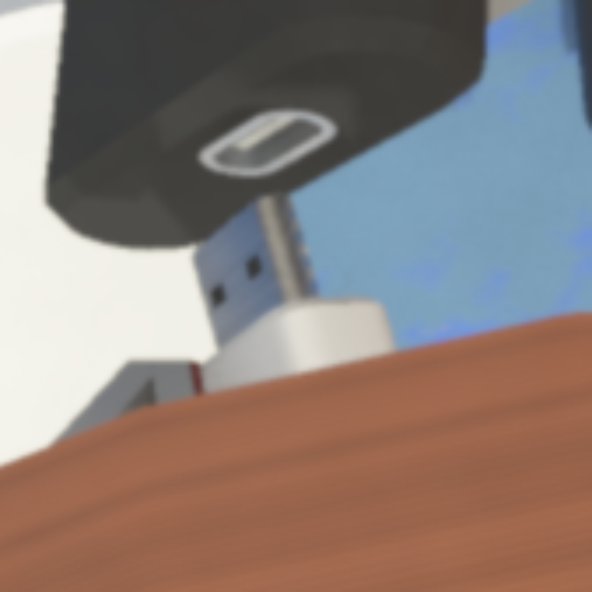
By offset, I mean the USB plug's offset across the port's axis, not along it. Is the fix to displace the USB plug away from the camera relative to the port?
Yes
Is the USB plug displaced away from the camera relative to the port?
No
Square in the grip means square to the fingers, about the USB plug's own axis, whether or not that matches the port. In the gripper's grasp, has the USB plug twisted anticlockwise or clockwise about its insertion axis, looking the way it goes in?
Clockwise
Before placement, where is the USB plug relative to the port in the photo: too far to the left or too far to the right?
It's too far to the left.
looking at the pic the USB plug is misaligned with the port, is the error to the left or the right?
to the left
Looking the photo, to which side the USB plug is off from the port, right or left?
Left
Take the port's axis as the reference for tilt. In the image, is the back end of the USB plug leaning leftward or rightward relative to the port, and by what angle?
Rightward, 19°
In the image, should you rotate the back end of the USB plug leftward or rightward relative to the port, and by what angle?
Leftward, 19°
